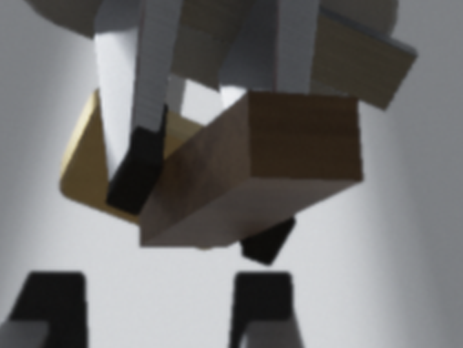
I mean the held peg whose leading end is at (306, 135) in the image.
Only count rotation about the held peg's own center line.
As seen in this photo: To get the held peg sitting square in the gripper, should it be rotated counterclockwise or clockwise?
Clockwise
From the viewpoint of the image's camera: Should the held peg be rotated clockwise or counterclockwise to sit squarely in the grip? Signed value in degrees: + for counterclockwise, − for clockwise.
-20
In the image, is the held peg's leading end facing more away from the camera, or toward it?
Toward
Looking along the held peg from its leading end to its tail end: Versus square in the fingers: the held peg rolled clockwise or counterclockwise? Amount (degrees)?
Counterclockwise, 20°
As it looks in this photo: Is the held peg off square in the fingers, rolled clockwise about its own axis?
No
